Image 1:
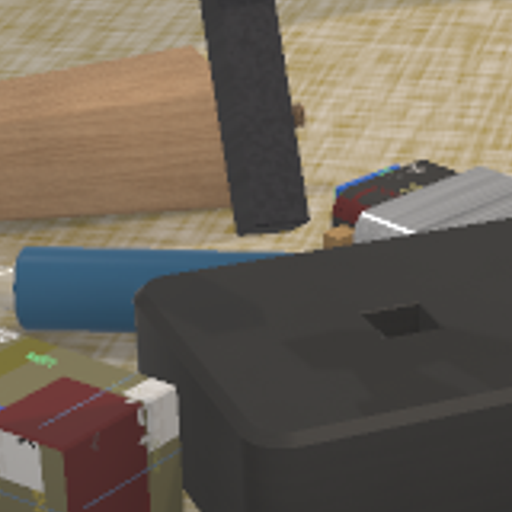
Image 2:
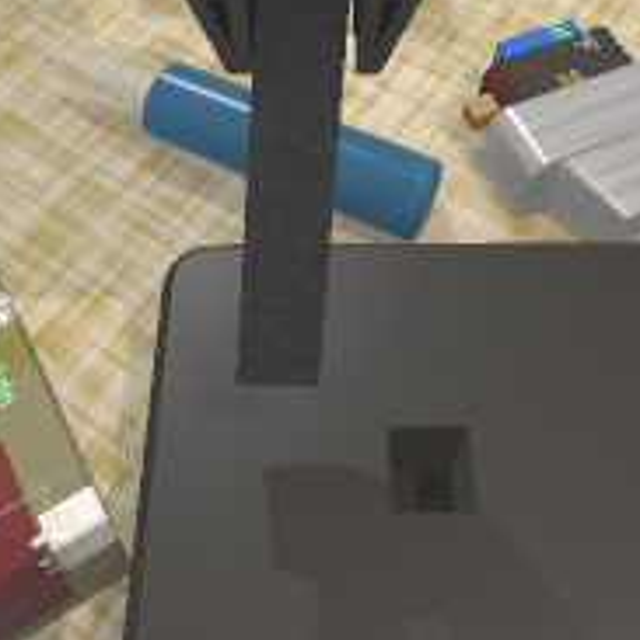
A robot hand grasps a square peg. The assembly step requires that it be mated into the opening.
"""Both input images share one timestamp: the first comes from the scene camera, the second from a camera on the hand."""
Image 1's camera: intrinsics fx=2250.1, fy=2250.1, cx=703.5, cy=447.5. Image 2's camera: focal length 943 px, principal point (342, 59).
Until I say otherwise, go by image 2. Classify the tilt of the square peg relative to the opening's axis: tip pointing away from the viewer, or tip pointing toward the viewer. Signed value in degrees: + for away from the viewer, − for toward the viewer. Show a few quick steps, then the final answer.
If it were straight, the square peg would be seen about 24° from end-on
It's seen about 55° from end-on
Its upper end leans 55 - 24 = 31° away from the viewer, so its tip points toward the viewer
So: -31
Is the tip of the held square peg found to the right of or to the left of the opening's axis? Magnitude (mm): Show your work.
Tip at (277, 363), opening at (431, 468)
Gap along the axis ≈ 18.7 mm
Pushed straight in, it lands at (279, 417)
Its miss has a component of 156.3 px to the left
Scale that way ≈ 6.97 px/mm
Offset = 156.3 / 6.97 = 22.4 mm
So: 22.4 mm left
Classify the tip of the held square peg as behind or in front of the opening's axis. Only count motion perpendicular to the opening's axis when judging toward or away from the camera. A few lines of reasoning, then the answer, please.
Image 2: tip at (277, 363), opening at (431, 468)
Image 1: tip at (273, 229), opening at (402, 320)
Let g be the gap along the axis, d the offset away from image 2's camera, and s the offset to the right in image 2
s ≈ -22.4 mm
In image 2 it looks 5.2 mm out along the axis: 0.33 g + 0.92 d + 0.22 s = 5.2
In image 1 it looks 16.2 mm out along the axis: 0.9 g + 0.42 d + 0.11 s = 16.2
Solving: g = 18.7 mm, d = 4.3 mm
So: behind
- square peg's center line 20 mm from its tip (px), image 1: (255, 119)
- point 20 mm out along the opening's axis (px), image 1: (401, 220)
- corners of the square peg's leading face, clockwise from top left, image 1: (239, 236), (256, 227), (307, 222), (290, 231)
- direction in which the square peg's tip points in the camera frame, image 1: [0.16, 0.99, -0.01]
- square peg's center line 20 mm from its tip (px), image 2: (286, 226)
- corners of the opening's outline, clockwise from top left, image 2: (388, 428), (467, 427), (476, 510), (393, 511)
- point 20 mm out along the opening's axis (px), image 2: (447, 414)
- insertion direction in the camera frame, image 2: [-0.03, 0.67, 0.75]
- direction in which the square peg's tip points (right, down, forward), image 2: [-0.08, 0.95, 0.29]
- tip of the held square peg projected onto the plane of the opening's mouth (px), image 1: (277, 323)
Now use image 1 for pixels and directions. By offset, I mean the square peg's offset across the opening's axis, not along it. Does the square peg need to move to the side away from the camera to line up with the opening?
Yes
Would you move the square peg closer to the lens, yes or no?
No
